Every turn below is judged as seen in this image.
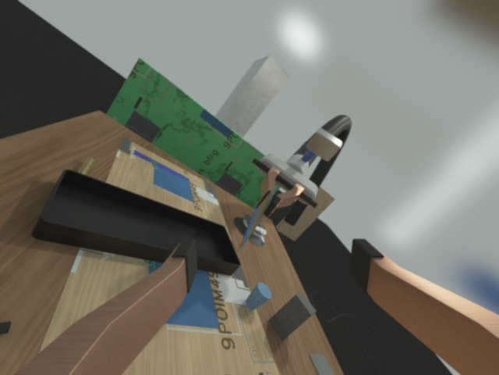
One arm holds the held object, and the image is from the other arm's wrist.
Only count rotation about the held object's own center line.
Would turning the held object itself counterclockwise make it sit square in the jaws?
No

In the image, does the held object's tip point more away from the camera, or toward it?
Toward
